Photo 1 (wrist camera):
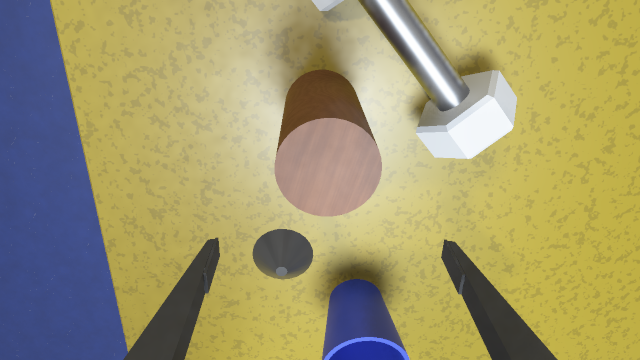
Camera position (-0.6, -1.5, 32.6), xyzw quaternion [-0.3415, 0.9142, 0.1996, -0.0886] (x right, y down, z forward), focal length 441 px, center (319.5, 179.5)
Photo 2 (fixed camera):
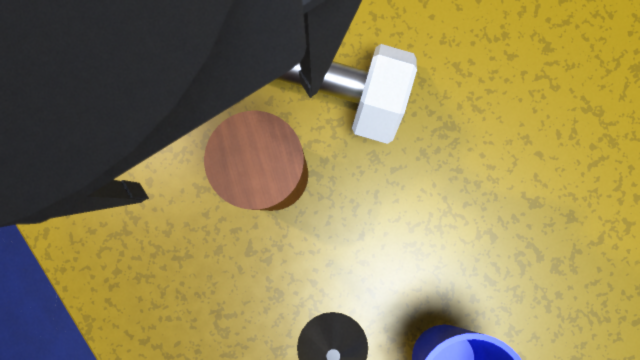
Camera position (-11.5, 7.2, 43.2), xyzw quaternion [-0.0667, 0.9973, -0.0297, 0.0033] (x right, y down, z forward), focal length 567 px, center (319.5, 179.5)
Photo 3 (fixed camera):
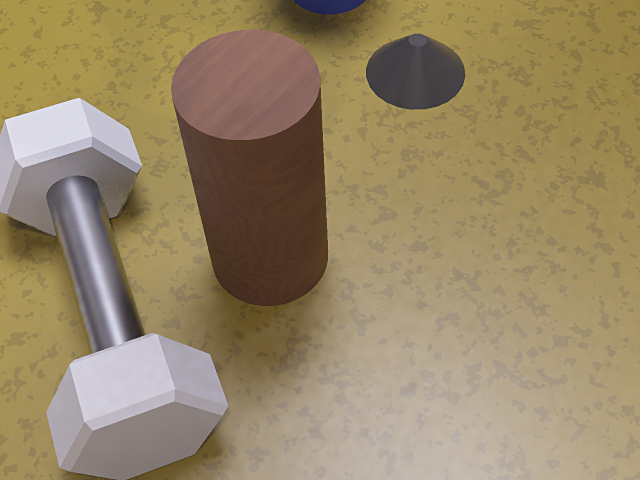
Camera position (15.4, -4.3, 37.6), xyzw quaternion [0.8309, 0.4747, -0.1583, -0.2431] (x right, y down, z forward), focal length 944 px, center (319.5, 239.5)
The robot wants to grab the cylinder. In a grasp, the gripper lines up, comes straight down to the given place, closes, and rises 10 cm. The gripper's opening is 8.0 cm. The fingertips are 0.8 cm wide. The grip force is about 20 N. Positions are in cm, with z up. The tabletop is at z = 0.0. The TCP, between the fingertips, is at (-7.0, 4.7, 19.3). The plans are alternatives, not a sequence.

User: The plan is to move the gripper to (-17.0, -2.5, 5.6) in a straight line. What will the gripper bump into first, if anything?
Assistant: The cylinder

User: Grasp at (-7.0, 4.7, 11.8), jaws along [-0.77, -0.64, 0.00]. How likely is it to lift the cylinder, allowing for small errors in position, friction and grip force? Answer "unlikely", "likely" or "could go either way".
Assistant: could go either way

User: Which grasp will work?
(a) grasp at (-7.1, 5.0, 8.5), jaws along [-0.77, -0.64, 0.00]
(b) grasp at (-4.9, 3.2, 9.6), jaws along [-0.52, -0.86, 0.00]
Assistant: (a)

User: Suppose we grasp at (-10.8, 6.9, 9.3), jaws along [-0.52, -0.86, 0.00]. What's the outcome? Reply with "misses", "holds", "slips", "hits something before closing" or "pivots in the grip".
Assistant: misses

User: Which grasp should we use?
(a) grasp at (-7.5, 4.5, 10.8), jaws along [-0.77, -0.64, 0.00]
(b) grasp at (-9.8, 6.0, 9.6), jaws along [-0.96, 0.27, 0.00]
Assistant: (a)

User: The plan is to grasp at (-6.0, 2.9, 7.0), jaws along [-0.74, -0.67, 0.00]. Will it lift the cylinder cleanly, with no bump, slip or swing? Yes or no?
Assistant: No

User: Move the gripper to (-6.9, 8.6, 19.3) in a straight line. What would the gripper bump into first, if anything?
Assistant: Nothing

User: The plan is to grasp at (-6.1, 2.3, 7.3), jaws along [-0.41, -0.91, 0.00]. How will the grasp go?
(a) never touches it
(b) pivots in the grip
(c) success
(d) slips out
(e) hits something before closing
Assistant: d

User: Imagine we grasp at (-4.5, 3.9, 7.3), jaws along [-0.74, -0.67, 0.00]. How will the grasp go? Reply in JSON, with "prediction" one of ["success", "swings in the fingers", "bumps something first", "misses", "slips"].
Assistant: {"prediction": "slips"}

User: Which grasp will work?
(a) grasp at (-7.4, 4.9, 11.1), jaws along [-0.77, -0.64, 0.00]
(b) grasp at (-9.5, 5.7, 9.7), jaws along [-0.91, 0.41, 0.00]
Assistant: (a)
